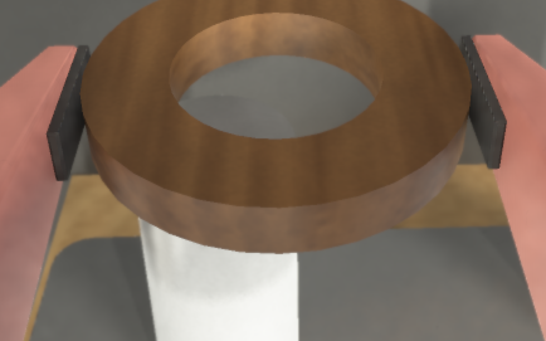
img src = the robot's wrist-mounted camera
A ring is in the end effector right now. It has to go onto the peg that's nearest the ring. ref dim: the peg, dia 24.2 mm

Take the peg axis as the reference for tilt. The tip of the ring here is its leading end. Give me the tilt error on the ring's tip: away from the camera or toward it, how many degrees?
Away from the camera, 3°

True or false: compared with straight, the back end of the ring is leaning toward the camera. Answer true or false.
true

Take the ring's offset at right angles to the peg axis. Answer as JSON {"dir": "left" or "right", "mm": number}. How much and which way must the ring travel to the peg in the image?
{"dir": "left", "mm": 8.9}

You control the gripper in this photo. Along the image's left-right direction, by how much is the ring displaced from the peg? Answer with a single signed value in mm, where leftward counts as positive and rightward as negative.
-8.9 mm

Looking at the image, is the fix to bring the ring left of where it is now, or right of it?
The fix is to bring it left.

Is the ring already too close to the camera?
Yes
